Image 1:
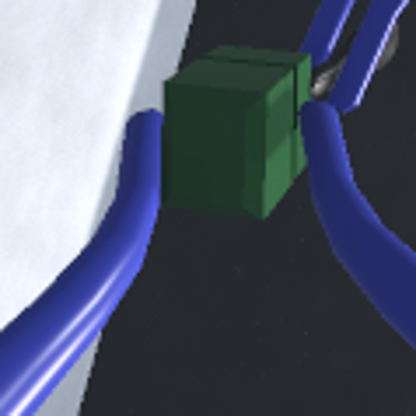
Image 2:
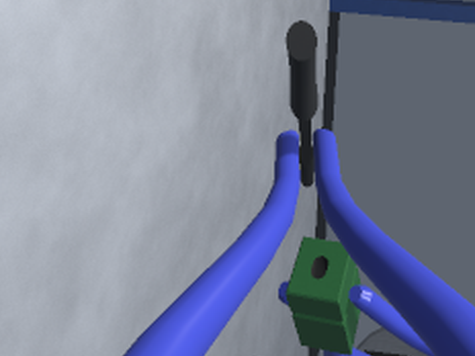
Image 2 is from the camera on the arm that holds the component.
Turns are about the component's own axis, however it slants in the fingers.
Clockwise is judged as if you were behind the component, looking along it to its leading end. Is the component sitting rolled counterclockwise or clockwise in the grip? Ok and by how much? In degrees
0°
